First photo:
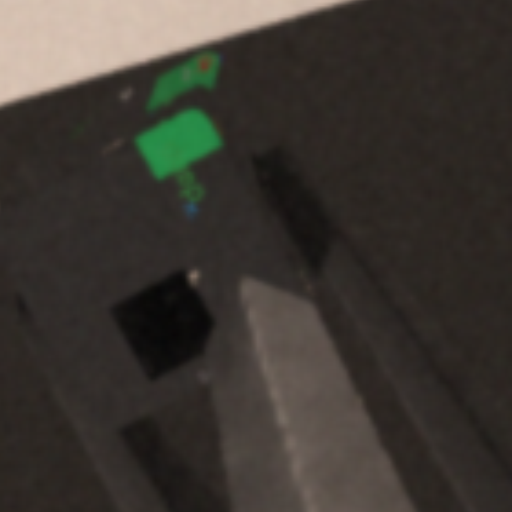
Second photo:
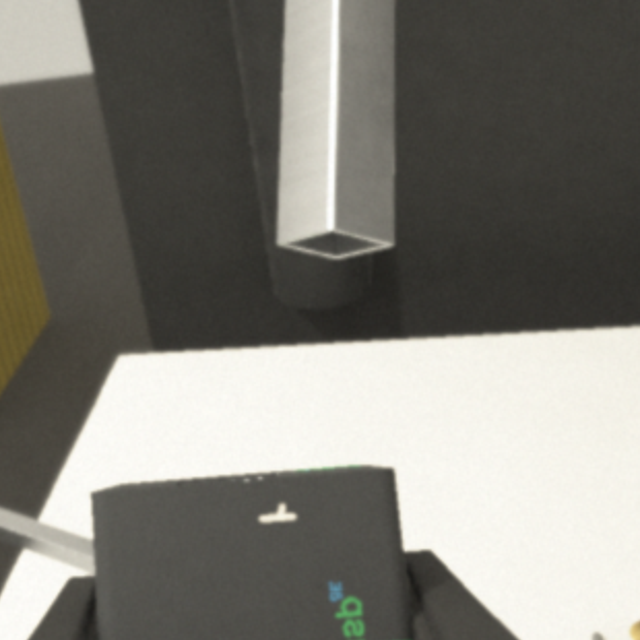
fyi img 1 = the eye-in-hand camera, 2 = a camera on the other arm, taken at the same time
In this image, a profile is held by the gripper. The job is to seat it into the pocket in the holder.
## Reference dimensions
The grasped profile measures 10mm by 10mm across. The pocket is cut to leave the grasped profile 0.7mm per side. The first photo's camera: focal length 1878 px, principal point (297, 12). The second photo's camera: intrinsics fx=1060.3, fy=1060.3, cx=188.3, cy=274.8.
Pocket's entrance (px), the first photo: (167, 325)
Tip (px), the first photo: (260, 329)
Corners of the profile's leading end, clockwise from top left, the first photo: (237, 272), (316, 305), (283, 385), (203, 353)
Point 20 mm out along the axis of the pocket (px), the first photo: (155, 377)
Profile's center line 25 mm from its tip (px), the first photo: (276, 379)
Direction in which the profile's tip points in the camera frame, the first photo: [-0.09, -0.04, 1.00]
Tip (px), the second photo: (334, 244)
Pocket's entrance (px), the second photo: (227, 479)
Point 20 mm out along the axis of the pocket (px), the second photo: (212, 304)
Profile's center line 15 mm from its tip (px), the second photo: (337, 123)
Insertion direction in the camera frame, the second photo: [0.08, 0.98, -0.17]
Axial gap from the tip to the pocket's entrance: 26.0 mm
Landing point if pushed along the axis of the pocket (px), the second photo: (357, 468)
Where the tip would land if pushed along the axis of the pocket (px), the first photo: (264, 265)
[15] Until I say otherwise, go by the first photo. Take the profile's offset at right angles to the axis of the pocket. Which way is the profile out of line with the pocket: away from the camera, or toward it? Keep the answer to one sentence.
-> It is out of line toward the camera.
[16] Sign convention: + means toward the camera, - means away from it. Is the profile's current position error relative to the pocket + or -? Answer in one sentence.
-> The error is +.
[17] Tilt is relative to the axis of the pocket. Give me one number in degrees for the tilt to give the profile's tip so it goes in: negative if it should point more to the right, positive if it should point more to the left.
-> -4°
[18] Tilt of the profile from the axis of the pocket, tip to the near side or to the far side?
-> Far side
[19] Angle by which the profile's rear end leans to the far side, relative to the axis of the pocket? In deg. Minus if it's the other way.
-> -7
